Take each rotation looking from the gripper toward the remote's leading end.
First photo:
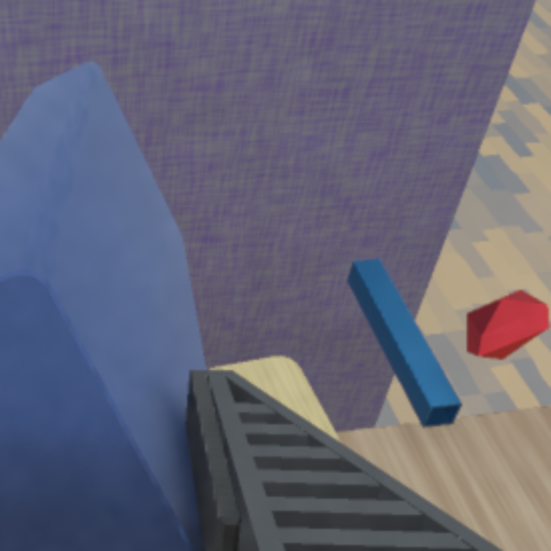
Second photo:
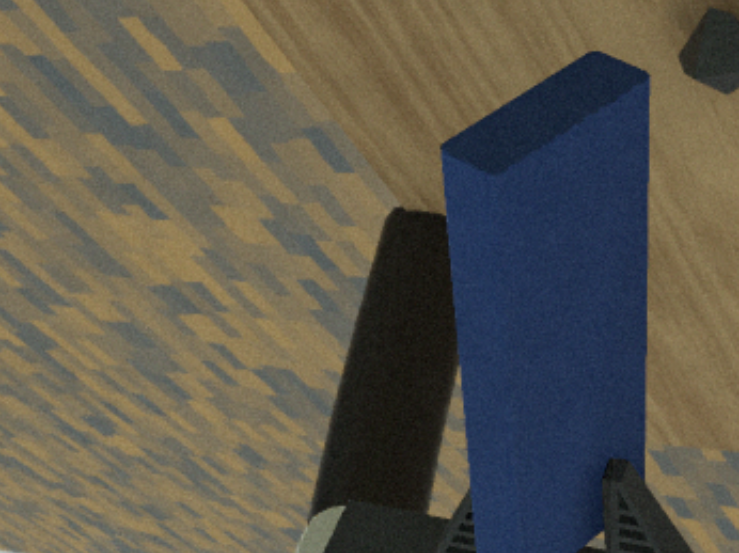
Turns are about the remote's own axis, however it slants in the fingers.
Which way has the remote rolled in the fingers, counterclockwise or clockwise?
counterclockwise

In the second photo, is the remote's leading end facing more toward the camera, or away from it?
toward
